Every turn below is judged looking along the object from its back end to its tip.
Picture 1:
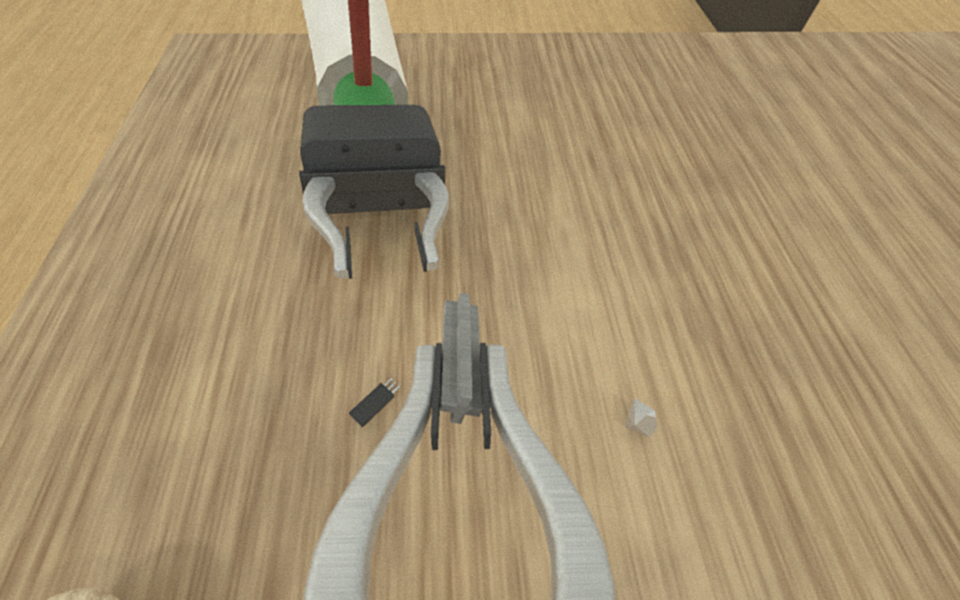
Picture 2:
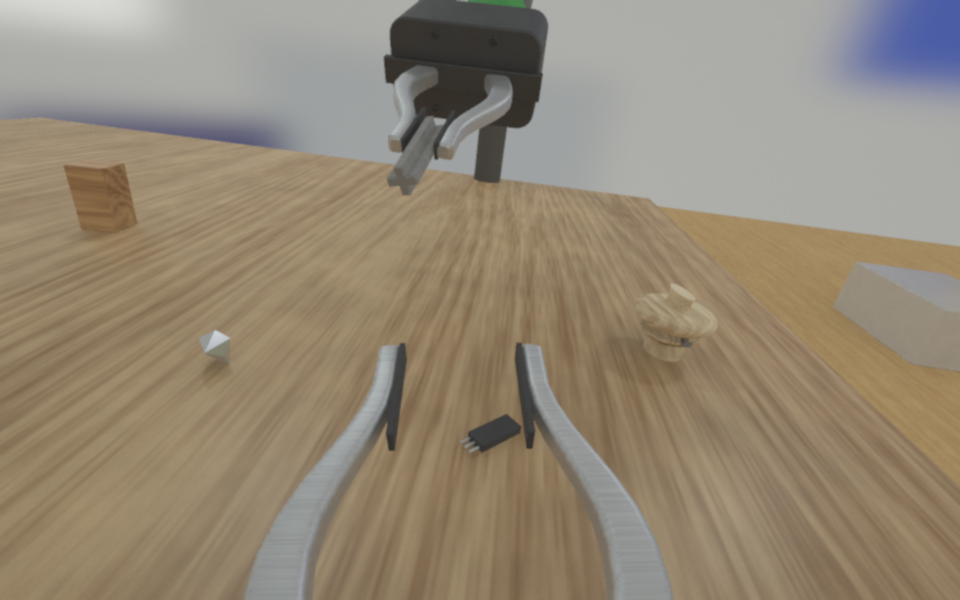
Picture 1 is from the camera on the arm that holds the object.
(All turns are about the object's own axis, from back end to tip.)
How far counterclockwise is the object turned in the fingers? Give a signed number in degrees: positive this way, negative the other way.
-14
